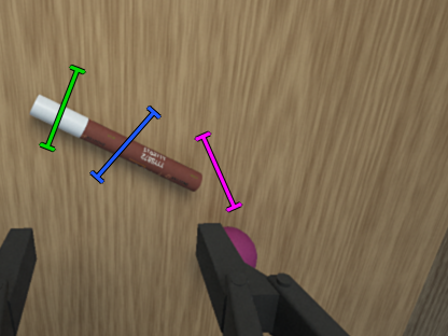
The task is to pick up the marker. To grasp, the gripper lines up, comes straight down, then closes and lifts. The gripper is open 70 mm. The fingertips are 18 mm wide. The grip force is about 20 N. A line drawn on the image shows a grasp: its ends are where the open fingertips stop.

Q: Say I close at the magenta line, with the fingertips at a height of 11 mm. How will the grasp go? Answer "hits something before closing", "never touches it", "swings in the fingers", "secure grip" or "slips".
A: never touches it
